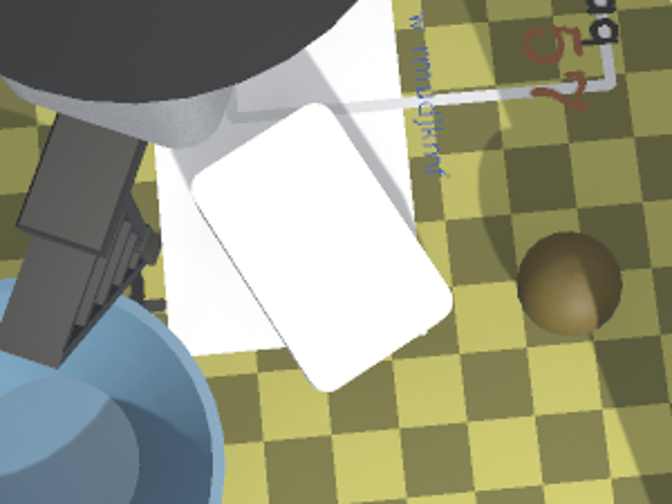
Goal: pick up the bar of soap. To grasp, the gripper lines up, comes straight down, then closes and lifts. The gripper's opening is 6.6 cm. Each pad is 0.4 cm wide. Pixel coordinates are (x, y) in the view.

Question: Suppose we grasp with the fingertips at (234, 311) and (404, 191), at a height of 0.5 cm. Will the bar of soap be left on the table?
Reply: No.
